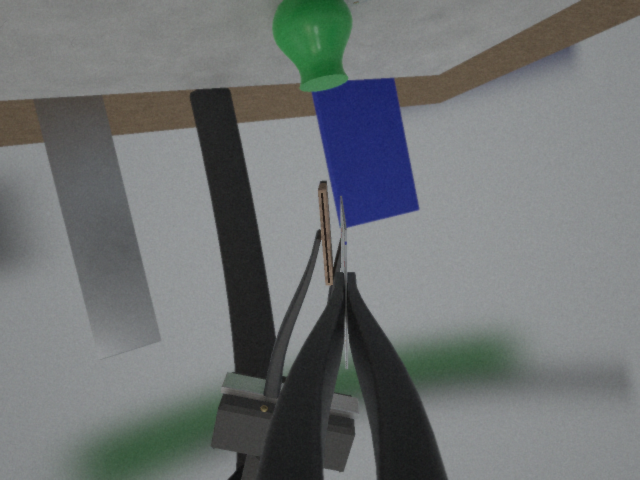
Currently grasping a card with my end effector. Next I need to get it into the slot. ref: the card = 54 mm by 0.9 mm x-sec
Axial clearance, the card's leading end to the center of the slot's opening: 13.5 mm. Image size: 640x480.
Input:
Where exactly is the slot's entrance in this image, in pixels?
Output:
(325, 238)
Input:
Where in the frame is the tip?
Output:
(341, 244)
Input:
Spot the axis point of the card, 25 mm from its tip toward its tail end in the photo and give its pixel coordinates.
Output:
(342, 256)
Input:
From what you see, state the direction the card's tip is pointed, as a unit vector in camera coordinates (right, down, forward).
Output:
[0.00, -0.22, 0.97]
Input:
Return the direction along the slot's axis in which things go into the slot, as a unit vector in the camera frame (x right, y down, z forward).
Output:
[0.00, -0.22, 0.97]
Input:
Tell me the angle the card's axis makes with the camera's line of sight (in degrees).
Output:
14.2
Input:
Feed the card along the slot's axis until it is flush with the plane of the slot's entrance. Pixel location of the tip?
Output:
(341, 238)
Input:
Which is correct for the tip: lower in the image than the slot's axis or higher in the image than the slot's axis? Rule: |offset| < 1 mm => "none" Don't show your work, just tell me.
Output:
none
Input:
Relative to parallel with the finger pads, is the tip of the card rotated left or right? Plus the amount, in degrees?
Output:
1.1° left
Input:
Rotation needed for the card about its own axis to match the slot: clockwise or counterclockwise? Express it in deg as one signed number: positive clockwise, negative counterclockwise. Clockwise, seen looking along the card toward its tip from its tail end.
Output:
-3.3
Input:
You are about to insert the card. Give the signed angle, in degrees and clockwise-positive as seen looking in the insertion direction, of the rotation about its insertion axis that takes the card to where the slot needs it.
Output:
-3.3°
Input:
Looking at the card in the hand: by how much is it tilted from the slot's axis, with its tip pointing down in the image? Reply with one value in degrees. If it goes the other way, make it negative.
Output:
0.0
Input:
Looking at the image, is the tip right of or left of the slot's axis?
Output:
right
